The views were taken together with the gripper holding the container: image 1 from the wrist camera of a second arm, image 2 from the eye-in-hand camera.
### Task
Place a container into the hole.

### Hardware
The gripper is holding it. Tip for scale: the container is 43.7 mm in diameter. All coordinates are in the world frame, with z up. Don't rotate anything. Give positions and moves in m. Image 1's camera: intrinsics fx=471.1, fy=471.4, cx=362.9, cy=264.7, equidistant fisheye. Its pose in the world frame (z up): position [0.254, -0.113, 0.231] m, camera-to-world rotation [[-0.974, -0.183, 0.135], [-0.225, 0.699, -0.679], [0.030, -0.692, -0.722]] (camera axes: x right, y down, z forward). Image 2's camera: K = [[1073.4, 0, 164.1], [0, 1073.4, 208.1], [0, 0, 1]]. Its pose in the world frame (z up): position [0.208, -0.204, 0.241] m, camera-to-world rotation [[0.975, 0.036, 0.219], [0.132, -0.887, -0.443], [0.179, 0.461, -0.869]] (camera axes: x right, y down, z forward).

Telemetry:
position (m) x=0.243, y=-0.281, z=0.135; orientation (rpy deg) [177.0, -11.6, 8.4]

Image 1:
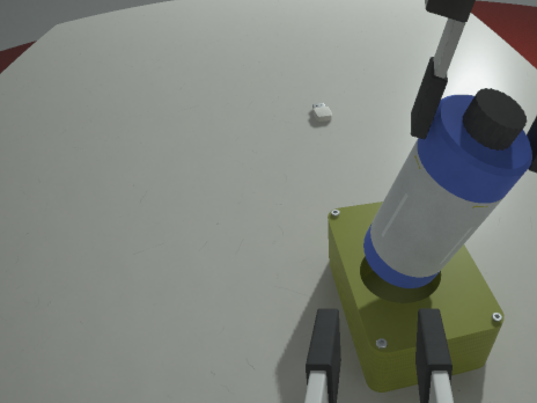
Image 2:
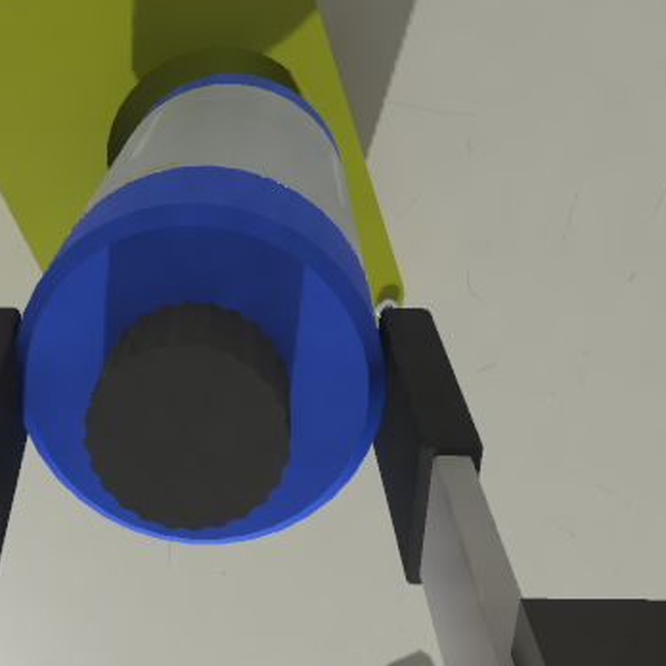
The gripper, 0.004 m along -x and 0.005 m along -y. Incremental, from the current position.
x=-0.004, y=-0.005, z=0.000
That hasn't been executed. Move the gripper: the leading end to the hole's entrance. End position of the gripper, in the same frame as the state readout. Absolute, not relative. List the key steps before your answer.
Now at x=0.243, y=-0.281, z=0.135
Move by x=-0.001, y=0.001, z=-0.013
x: 0.243 - 0.001 = 0.242
y: -0.281 + 0.001 = -0.280
z: 0.135 - 0.013 = 0.122
Answer: x=0.242, y=-0.280, z=0.122
